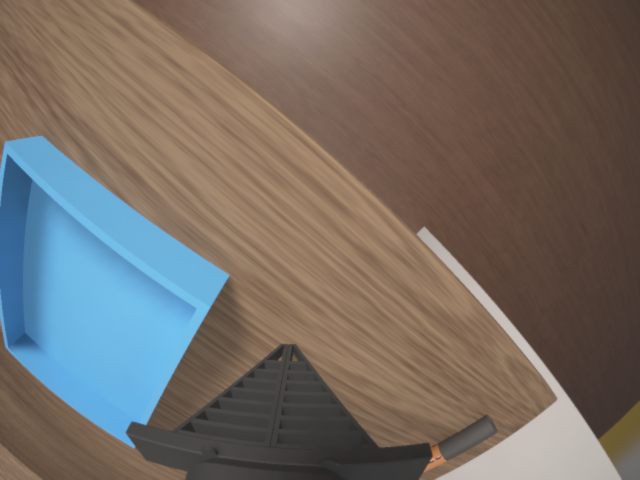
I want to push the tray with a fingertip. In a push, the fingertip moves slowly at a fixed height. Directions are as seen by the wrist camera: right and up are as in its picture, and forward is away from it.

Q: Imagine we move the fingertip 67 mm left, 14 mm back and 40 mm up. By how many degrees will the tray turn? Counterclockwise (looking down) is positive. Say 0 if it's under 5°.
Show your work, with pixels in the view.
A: The push goes from [288, 347] to [136, 259].
In the view, it goes mostly left.
The center of mass is at [80, 320].
The push's line passes above the center of mass.
Pushing left, above the center of mass, turns it counterclockwise.
Answer: 22
